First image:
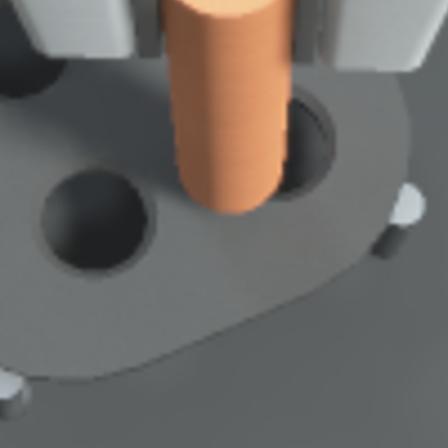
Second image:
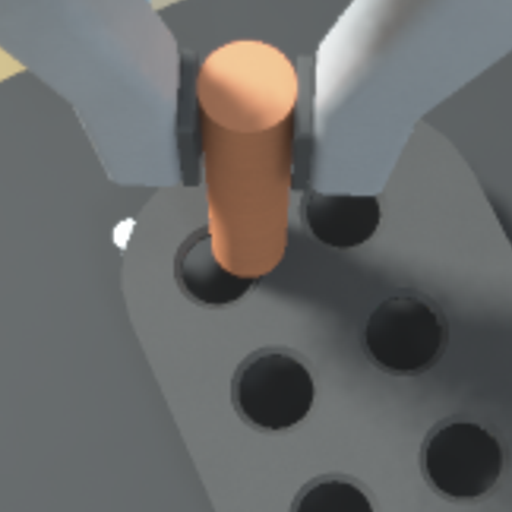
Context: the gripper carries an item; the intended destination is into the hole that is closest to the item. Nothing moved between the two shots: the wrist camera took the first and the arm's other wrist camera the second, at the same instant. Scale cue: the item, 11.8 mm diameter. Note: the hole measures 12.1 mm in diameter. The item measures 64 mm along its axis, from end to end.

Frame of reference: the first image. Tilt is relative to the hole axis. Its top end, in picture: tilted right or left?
left
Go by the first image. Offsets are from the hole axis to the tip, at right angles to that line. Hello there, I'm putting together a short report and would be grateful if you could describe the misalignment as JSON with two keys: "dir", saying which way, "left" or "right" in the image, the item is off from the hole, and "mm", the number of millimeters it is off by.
{"dir": "left", "mm": 4}
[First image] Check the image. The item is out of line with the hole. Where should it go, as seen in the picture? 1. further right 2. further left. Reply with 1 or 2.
1
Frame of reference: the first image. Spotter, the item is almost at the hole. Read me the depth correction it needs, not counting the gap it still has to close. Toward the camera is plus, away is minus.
-4 mm
